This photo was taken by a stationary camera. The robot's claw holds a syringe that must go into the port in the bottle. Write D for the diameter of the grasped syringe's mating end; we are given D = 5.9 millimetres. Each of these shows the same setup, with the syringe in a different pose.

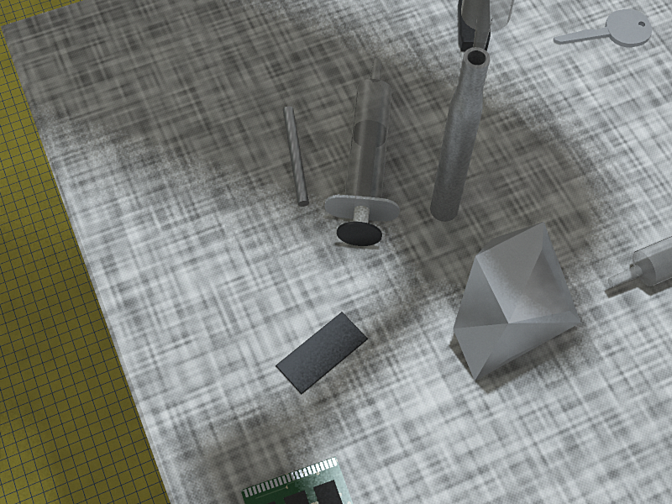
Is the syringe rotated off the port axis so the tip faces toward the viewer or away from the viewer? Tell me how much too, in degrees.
Toward, 0.1 deg

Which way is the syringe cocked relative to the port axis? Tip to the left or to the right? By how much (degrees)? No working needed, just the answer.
Right, 0.5 deg

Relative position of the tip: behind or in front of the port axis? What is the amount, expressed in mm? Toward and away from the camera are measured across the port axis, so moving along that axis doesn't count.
In front, 0.5 mm

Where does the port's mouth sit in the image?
(476, 57)

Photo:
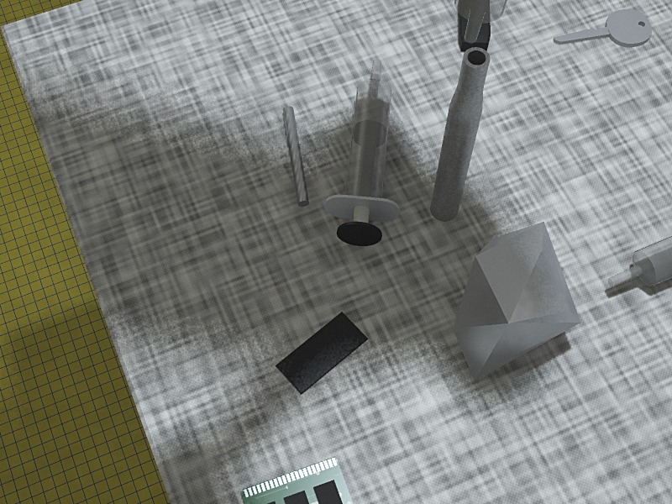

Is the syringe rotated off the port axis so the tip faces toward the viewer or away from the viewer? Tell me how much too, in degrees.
Toward, 1.9 deg

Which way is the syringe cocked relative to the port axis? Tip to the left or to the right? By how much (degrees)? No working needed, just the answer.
Left, 2.4 deg

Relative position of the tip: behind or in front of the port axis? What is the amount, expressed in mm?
In front, 3.3 mm

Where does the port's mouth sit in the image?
(476, 57)

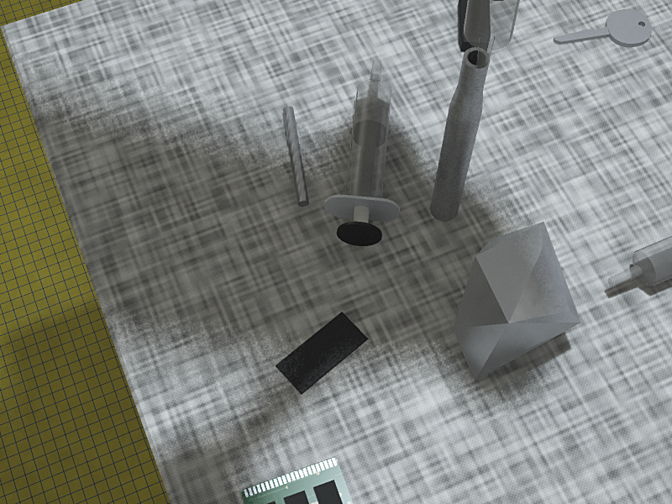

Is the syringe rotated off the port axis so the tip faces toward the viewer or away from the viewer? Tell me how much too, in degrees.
Toward, 0.1 deg

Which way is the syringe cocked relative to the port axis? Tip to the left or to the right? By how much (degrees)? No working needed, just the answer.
Right, 1.8 deg

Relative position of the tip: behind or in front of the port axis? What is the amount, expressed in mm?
In front, 2.6 mm

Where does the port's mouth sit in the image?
(476, 57)
